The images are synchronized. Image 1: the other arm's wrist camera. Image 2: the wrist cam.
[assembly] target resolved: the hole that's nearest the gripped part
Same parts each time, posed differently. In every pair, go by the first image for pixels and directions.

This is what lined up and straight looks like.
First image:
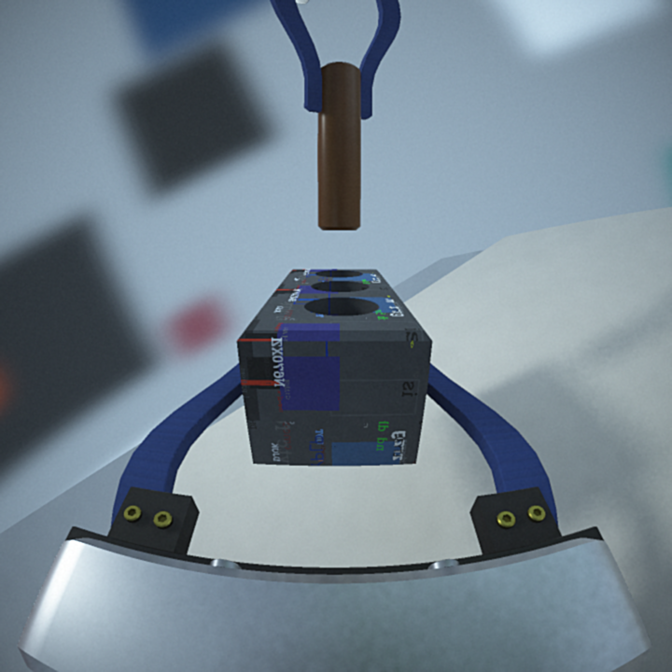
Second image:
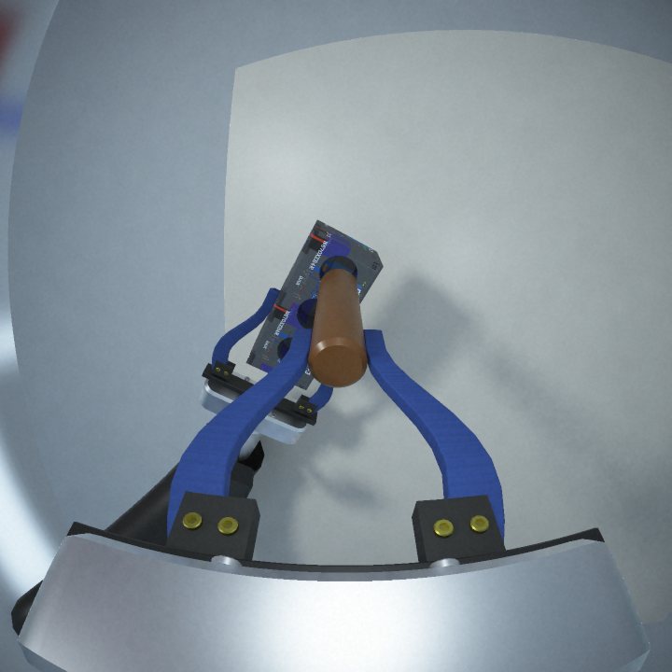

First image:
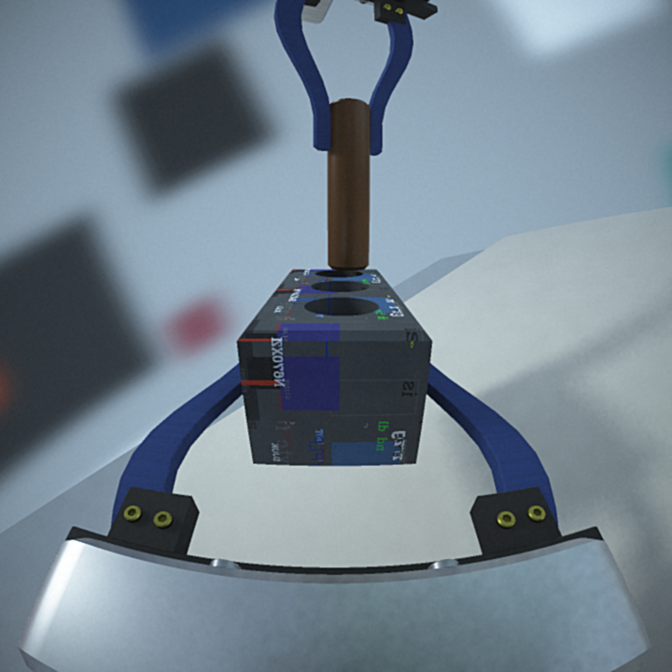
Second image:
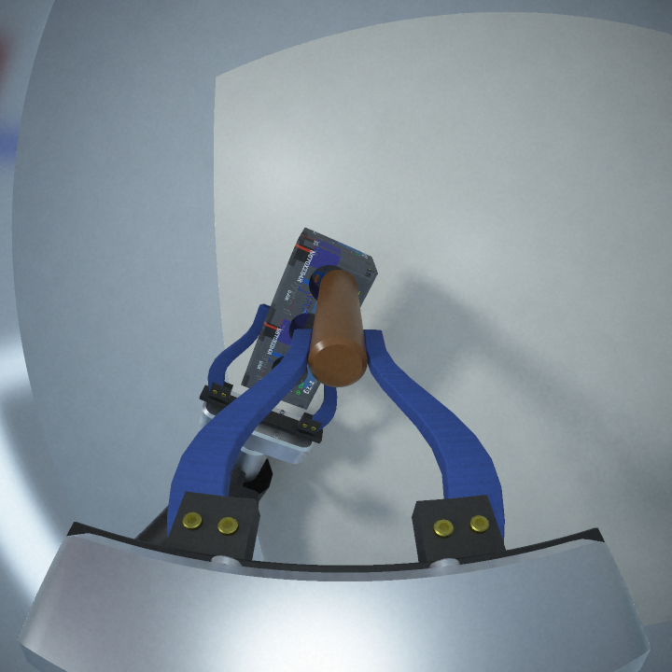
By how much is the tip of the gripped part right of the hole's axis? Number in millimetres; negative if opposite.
5

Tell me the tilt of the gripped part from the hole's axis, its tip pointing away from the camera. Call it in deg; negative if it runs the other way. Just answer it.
0.0
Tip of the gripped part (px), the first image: [348, 268]
